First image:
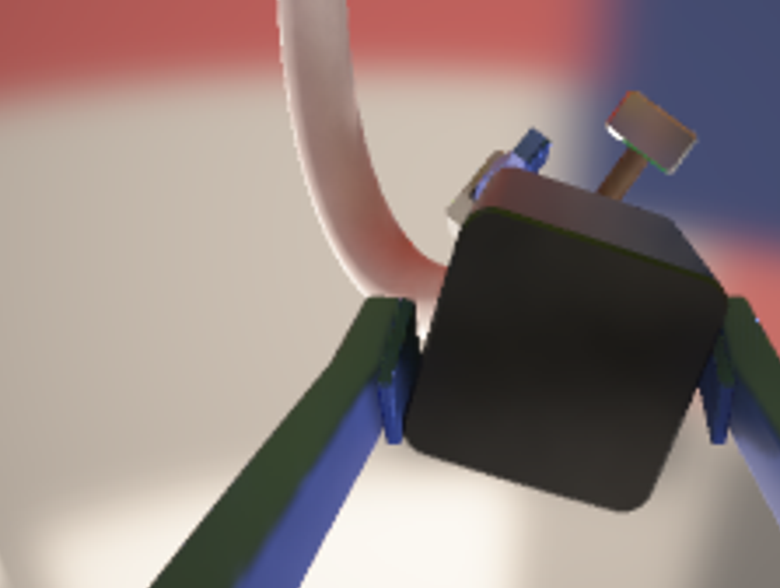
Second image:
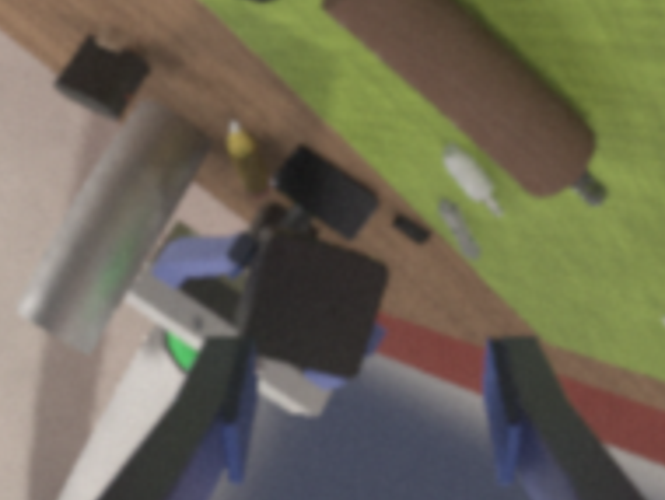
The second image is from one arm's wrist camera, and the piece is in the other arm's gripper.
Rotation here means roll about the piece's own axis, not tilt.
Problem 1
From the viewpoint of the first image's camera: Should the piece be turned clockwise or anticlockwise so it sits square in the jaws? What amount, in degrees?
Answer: Anticlockwise, 19°
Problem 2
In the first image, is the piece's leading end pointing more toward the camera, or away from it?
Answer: Away
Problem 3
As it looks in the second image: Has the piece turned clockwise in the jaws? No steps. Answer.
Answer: No
